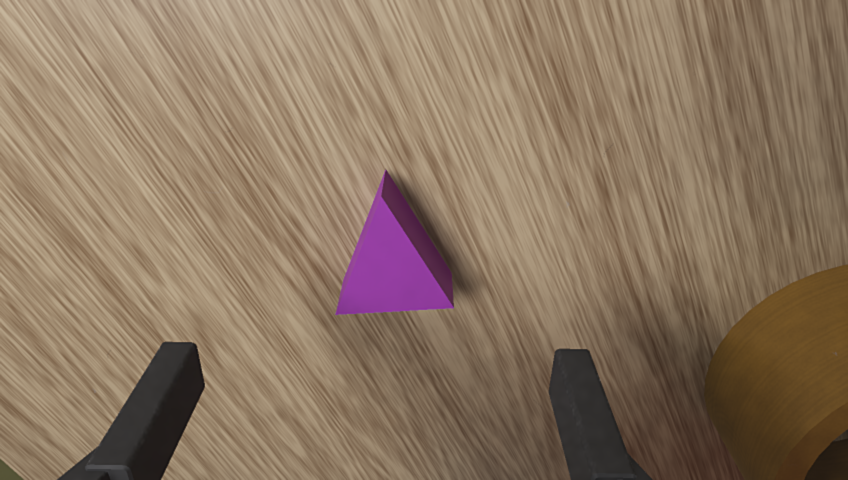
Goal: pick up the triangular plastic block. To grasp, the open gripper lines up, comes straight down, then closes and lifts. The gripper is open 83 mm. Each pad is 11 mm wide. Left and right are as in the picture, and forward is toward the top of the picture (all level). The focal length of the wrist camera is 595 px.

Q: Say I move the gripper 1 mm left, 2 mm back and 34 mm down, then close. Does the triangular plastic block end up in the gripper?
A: No

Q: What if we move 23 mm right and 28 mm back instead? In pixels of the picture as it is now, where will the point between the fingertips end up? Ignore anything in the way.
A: (469, 451)

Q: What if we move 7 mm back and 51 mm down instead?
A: (389, 278)
